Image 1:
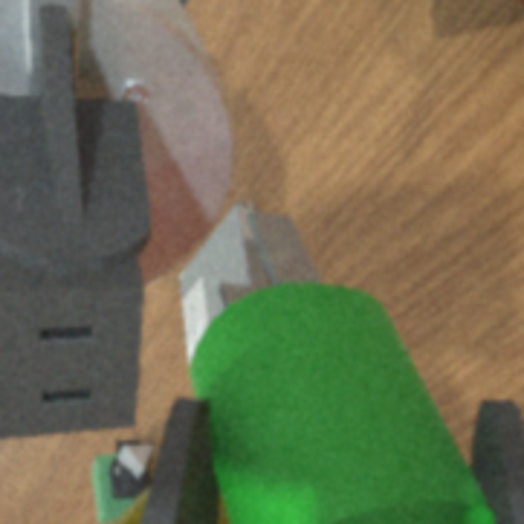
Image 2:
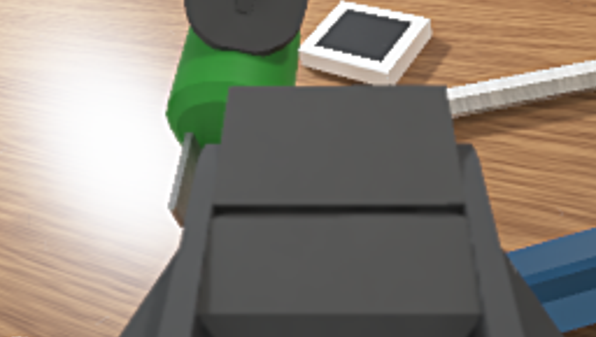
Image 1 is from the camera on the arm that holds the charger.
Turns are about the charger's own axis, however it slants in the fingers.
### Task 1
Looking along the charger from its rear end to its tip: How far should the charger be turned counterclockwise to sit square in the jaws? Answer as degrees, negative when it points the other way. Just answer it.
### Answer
+23
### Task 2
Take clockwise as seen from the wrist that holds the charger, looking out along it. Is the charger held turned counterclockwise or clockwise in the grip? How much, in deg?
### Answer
23 deg clockwise
